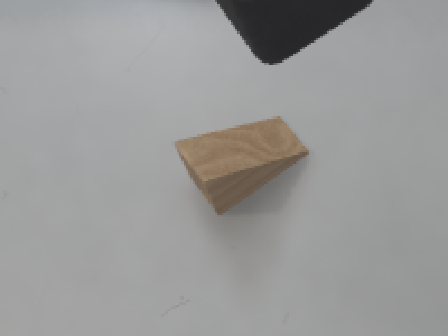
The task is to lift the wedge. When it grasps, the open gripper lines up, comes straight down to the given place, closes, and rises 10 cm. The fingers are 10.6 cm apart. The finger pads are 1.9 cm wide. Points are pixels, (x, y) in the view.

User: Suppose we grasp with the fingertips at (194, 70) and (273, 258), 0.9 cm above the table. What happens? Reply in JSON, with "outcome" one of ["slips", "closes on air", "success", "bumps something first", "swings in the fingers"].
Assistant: {"outcome": "success"}
